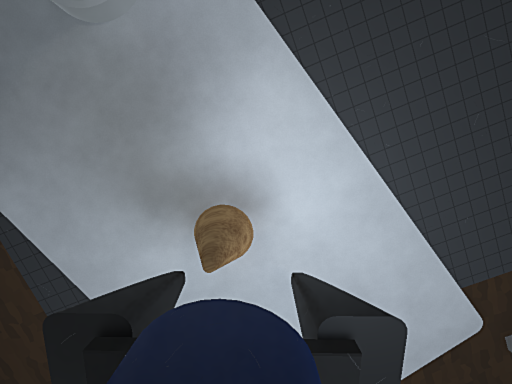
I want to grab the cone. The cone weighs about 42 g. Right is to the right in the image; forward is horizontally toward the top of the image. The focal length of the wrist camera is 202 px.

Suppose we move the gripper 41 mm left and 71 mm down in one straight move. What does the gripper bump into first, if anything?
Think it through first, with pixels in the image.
Path of the gripper's tip: [238, 277] to [202, 234]
Height above the table: 83 mm to 11 mm
After 67 mm, a finger hits the cone at [242, 241].
Answer: The cone
